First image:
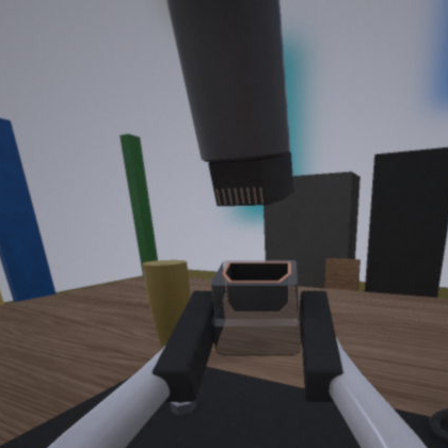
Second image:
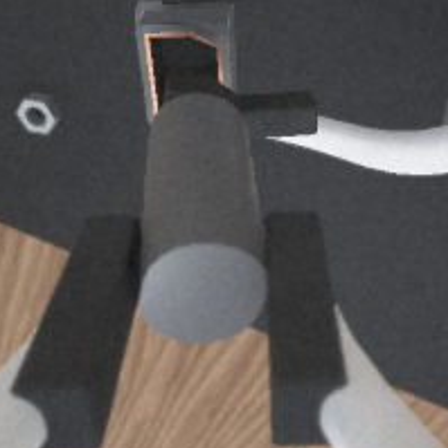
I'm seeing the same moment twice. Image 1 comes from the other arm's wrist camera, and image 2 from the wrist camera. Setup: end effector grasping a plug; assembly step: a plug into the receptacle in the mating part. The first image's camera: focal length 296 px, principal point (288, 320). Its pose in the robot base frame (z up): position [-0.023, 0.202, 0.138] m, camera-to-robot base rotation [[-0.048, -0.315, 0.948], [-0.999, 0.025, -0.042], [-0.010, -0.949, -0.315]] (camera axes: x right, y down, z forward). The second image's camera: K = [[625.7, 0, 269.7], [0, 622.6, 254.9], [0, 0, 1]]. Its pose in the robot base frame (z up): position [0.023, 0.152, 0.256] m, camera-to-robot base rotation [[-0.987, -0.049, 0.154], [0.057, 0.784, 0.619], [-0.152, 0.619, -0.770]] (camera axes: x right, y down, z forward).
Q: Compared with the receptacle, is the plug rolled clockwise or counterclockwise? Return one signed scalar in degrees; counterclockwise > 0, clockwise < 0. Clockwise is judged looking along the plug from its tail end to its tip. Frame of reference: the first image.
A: -16

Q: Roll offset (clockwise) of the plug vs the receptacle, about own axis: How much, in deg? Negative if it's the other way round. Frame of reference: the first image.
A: 16

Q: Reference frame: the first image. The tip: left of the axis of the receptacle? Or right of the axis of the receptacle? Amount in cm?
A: left, 0.02 cm

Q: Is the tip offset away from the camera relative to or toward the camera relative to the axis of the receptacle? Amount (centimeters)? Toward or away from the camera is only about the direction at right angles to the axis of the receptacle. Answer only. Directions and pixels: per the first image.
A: toward, 0.29 cm

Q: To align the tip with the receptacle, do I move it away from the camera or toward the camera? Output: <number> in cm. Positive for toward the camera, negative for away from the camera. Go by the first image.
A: -0.29

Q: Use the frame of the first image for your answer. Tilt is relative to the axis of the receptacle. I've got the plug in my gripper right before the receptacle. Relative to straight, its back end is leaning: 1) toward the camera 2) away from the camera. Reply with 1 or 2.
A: 1

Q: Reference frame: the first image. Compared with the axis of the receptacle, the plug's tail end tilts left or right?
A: left

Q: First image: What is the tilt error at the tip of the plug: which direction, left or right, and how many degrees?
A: Right, 5°
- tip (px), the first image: (252, 199)
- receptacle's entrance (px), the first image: (257, 271)
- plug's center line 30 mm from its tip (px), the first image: (229, 41)
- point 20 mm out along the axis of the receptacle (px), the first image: (253, 200)
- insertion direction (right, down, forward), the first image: [0.00, 0.86, 0.51]
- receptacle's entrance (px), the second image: (186, 77)
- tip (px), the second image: (196, 115)
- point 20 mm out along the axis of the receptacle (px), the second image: (182, 115)
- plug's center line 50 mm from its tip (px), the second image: (203, 295)
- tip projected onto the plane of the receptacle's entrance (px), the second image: (199, 76)
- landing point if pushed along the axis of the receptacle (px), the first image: (256, 275)
